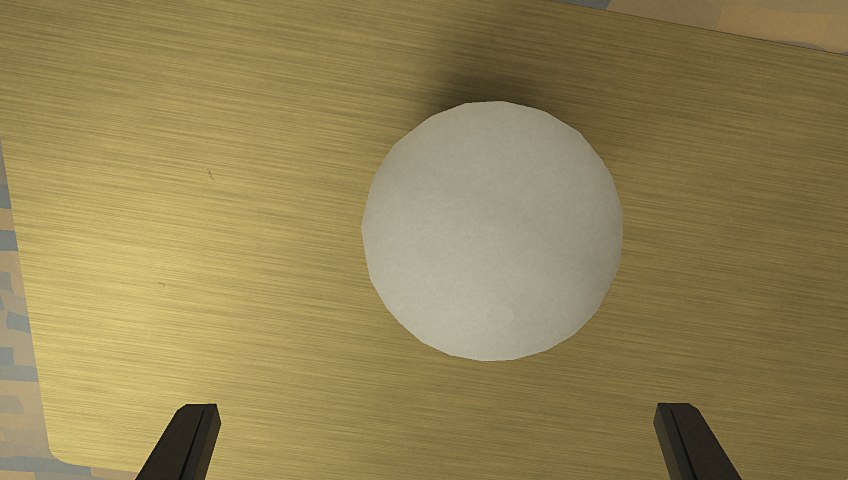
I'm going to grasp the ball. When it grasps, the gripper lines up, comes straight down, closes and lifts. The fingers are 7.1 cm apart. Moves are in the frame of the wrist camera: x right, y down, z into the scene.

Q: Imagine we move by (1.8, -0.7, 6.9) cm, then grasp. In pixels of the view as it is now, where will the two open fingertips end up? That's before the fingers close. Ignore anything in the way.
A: (364, 323) and (643, 322)

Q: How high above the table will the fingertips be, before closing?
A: 5.3 cm

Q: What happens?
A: It slips out of the fingers as they lift.

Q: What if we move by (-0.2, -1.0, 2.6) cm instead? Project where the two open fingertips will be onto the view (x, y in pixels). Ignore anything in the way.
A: (246, 333) and (605, 332)

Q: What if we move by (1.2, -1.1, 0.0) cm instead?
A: (290, 347) and (726, 346)

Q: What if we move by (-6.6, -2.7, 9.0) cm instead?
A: (71, 245) and (322, 244)
